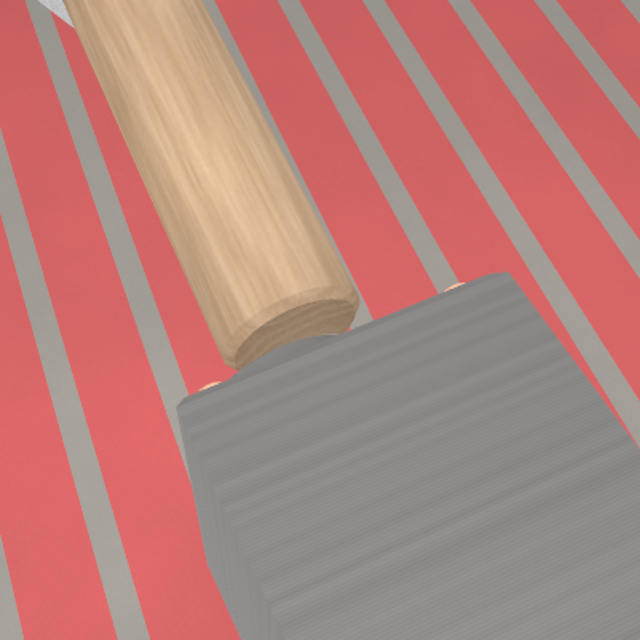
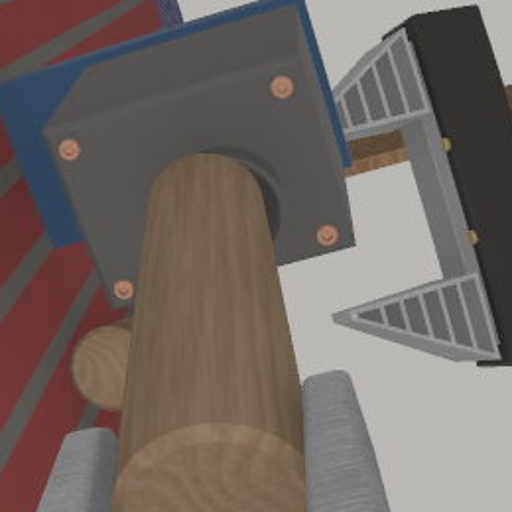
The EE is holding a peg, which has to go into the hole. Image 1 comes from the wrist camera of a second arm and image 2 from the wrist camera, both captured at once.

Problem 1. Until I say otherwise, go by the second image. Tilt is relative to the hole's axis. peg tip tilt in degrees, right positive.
-4
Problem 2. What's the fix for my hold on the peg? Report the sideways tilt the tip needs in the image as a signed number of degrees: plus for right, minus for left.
4°
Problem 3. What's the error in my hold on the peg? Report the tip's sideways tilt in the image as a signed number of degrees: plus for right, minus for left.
-4°
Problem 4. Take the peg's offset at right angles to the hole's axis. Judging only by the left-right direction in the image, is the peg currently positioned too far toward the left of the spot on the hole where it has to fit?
Yes
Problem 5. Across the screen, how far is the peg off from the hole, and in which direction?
4.3 mm to the left
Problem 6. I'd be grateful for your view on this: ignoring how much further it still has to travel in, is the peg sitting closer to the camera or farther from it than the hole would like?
closer
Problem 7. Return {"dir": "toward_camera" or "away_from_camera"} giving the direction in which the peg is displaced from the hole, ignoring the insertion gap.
{"dir": "toward_camera"}
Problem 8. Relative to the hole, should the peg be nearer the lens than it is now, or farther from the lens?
Farther
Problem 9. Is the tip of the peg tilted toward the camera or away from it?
away
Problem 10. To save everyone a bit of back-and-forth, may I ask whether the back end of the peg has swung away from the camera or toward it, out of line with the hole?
Toward
